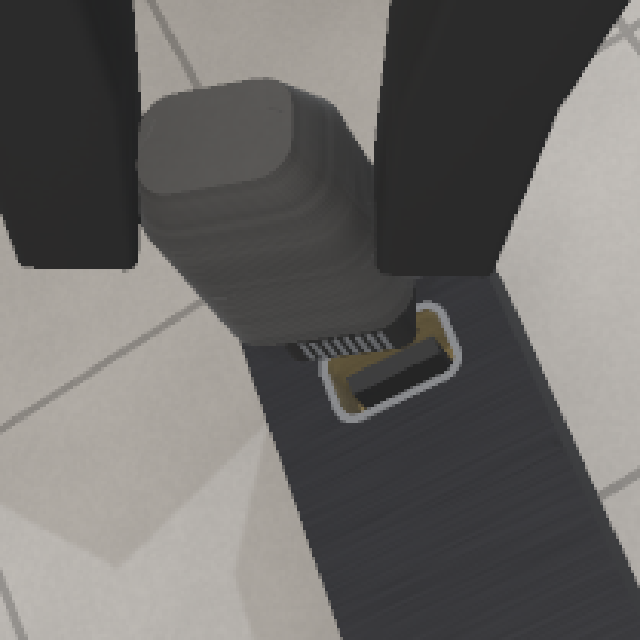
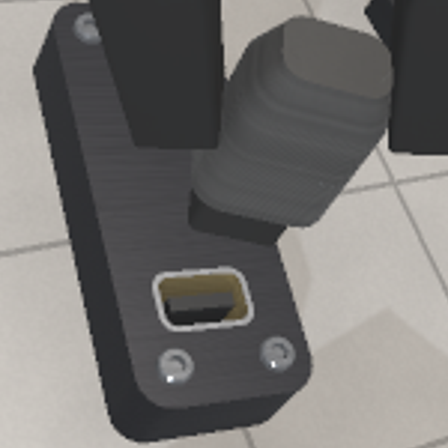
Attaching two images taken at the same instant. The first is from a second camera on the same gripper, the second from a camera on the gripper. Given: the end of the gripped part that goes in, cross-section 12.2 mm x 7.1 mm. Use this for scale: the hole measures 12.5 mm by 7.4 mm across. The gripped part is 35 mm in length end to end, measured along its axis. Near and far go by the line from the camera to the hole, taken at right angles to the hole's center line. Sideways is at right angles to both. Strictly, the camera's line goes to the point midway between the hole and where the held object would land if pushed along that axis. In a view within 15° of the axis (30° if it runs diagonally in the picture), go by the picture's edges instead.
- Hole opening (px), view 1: (390, 362)
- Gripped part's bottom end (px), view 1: (353, 321)
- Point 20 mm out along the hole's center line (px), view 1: (318, 278)
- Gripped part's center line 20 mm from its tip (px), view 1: (279, 222)
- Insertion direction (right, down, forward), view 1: [0.37, 0.47, 0.80]
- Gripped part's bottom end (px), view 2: (233, 216)
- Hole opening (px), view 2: (203, 298)
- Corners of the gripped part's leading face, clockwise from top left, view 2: (190, 183), (278, 203), (276, 249), (186, 229)
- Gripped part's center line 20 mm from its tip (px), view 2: (288, 132)
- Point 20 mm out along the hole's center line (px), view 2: (257, 229)
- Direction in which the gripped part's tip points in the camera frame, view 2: [-0.39, 0.54, 0.75]
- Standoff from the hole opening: 16.7 mm
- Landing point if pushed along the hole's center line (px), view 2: (190, 275)
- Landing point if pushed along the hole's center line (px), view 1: (411, 389)

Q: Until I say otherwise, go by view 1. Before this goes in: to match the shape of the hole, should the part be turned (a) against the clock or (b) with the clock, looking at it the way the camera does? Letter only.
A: a

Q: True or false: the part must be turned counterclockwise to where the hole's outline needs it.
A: True

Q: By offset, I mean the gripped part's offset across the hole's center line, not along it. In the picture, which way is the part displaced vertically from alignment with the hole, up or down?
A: Down

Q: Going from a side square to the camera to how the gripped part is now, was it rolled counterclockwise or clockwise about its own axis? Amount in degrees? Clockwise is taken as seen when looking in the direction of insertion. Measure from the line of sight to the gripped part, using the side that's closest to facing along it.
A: 32 deg clockwise

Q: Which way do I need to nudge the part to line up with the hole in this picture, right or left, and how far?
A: Left, 2.2 mm

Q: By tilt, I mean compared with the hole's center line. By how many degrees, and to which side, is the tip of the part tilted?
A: 2° to the left

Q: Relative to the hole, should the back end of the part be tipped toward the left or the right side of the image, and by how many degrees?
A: Toward the left side, 2 degrees
